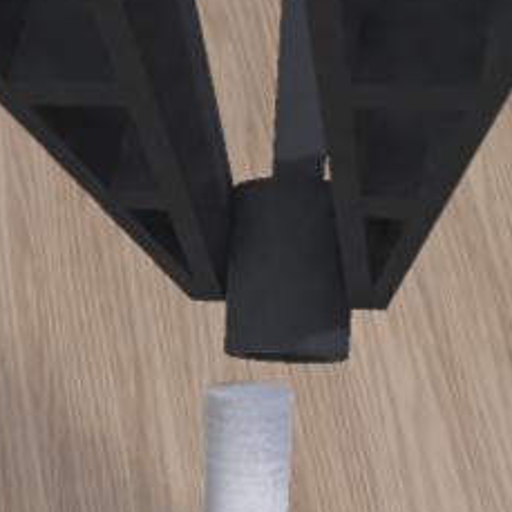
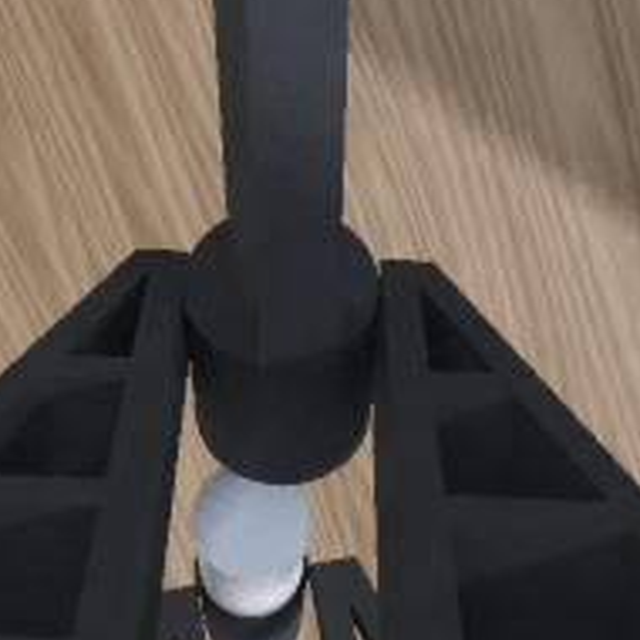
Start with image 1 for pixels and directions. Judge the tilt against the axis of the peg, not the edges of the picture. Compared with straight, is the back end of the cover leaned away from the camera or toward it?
Away from the camera
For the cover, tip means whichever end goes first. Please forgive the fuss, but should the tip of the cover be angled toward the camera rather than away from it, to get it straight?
No
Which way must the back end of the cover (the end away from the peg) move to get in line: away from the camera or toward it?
Toward it
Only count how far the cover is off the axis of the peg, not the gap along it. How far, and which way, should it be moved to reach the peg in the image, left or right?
5 mm left
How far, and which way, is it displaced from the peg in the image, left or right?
5 mm right
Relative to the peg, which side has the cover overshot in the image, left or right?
Right
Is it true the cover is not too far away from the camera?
No
